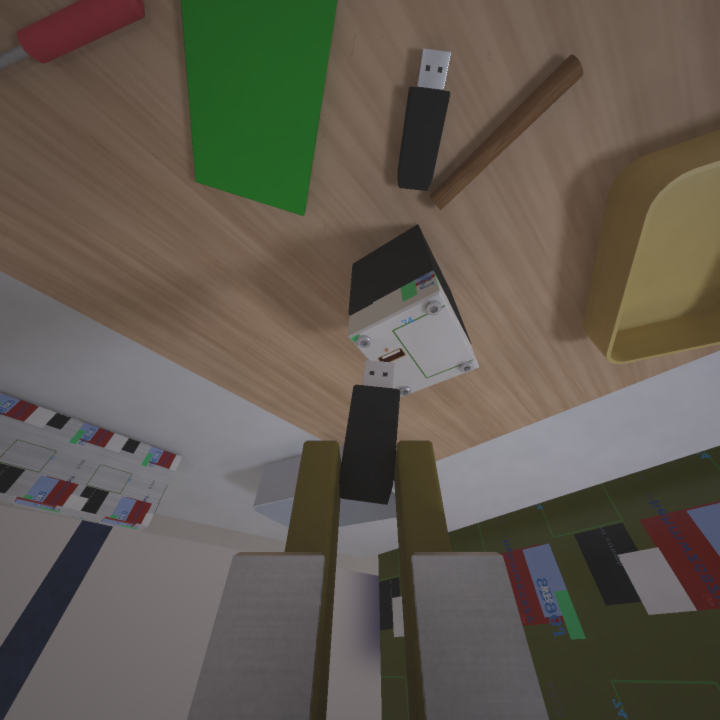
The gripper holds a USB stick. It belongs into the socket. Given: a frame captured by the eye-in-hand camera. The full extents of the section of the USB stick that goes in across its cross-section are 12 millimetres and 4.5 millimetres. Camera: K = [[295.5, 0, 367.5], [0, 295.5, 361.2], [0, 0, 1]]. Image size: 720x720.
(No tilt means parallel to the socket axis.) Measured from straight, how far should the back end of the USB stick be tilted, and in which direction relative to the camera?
18°, toward the camera

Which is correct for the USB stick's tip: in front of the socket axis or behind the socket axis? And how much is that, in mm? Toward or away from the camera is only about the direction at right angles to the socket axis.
15.8 mm in front

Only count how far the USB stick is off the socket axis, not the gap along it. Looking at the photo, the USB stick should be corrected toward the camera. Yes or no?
No

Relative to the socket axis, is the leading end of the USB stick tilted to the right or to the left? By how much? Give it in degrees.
9° right

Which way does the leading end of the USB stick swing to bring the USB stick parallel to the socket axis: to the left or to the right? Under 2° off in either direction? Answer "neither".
left

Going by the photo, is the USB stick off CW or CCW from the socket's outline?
It's off 32° CW.

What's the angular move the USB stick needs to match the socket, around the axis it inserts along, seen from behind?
32 degrees counterclockwise

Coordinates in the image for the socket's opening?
(391, 356)

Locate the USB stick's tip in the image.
(379, 363)

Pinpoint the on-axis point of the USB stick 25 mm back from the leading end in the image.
(373, 423)

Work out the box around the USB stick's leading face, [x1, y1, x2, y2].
[365, 359, 394, 367]

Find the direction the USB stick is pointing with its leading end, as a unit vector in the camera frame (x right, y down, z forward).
[0.12, -0.88, 0.46]

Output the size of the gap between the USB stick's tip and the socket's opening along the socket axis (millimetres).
20.7

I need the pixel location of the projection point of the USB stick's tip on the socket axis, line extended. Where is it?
(394, 388)

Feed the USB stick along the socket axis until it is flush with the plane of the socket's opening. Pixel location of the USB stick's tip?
(378, 332)

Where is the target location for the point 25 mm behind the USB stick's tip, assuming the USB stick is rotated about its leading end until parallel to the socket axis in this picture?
(382, 413)

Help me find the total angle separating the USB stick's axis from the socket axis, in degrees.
20

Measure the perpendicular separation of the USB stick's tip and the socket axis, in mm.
16.7
